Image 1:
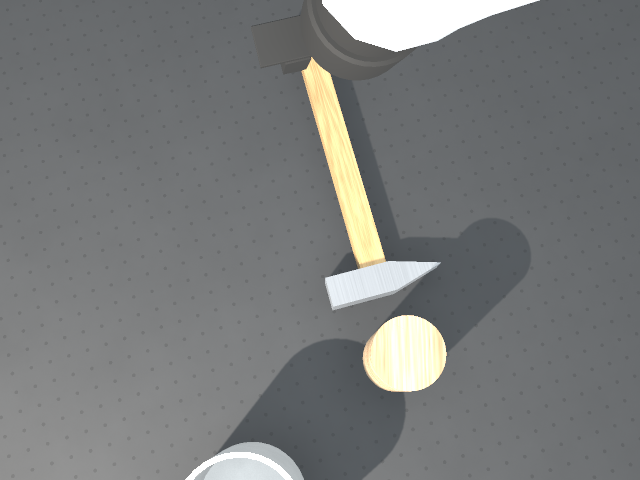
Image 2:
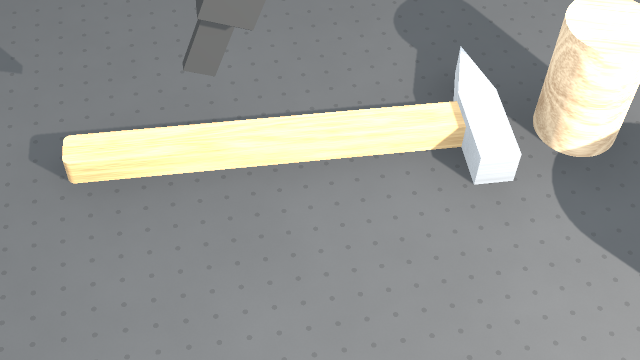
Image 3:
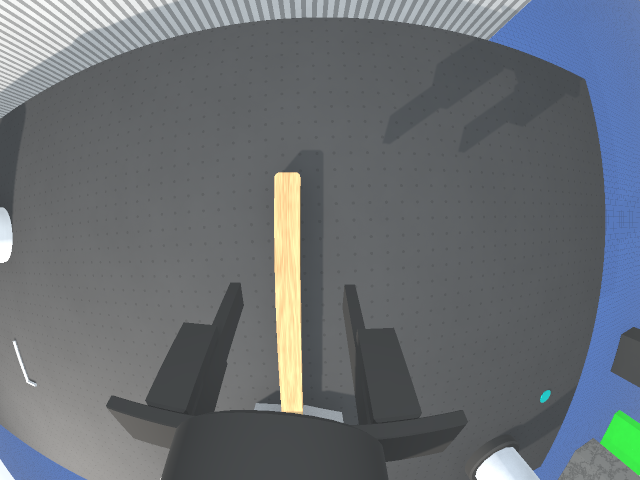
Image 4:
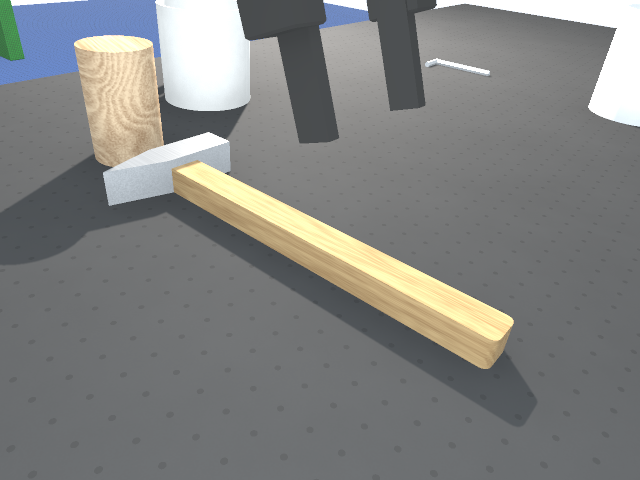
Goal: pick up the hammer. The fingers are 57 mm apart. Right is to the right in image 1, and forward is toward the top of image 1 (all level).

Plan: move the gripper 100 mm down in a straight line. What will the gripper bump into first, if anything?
The table
